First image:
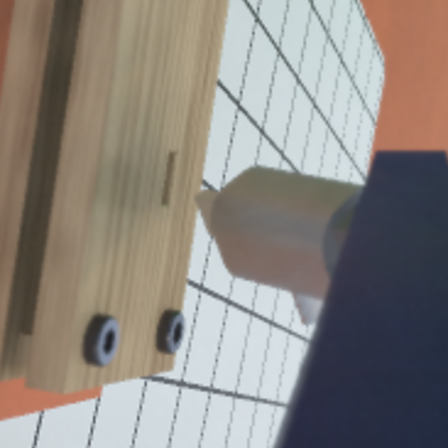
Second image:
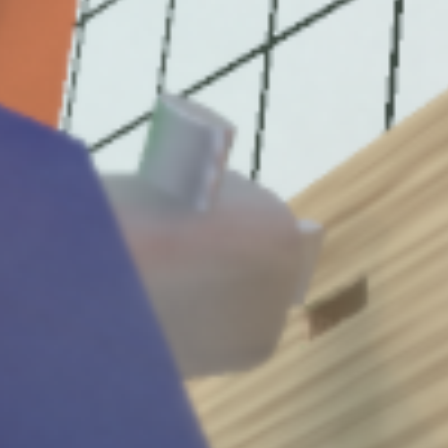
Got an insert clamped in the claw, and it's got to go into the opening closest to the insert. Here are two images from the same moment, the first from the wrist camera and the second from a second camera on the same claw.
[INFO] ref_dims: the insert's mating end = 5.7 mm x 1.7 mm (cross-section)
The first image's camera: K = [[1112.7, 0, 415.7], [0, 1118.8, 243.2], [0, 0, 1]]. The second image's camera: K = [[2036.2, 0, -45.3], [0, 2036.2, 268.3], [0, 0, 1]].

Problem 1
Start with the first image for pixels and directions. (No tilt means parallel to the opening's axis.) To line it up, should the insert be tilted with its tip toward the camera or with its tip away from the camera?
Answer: Tilt it 26° with its tip toward the camera.
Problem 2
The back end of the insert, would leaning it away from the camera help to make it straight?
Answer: Yes
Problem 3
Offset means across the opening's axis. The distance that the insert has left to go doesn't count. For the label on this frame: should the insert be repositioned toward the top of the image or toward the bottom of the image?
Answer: Top
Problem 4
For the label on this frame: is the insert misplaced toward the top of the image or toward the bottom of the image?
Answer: Bottom
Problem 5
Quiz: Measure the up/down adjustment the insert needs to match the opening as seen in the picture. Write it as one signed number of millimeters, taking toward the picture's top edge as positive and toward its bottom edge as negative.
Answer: +3.5 mm
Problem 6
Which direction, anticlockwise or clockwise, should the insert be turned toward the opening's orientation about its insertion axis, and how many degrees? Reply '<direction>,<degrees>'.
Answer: clockwise,41
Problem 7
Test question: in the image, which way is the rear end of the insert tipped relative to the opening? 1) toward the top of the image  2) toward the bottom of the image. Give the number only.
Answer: 2
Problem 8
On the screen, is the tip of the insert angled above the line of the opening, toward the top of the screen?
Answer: Yes
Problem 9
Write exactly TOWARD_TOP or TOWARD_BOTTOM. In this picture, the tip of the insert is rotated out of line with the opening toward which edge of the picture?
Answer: TOWARD_TOP
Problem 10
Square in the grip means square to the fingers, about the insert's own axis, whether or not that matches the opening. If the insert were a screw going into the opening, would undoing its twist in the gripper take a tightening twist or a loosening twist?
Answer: It would take a tightening twist of 12 degrees.
